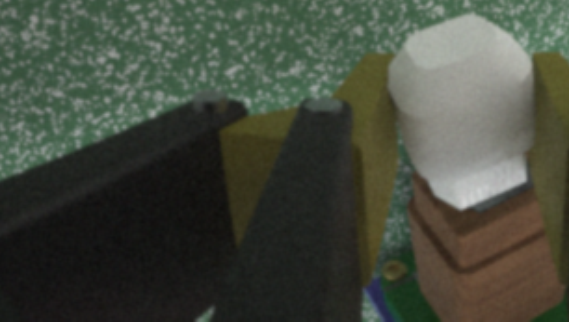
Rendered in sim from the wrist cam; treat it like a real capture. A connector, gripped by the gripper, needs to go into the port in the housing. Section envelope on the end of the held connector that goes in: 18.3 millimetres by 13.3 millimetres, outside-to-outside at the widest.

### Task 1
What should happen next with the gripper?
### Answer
Tilt the connector's back end 6° right and 4° to the far side, pivoting on its tip. Turn it 8° counterclockwise, as seen from its back end. Move the connector 2.0 mm right and 10.4 mm to the far side. Then slide it straight in.

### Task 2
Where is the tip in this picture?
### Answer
x=478, y=172

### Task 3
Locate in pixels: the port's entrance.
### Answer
x=489, y=179

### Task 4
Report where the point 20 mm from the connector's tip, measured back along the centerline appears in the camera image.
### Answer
x=462, y=97

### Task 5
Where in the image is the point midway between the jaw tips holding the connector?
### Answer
x=463, y=112

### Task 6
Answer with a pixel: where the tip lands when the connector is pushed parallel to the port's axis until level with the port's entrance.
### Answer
x=480, y=216

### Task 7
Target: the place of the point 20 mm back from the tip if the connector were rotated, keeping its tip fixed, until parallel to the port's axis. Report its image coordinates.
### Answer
x=475, y=91
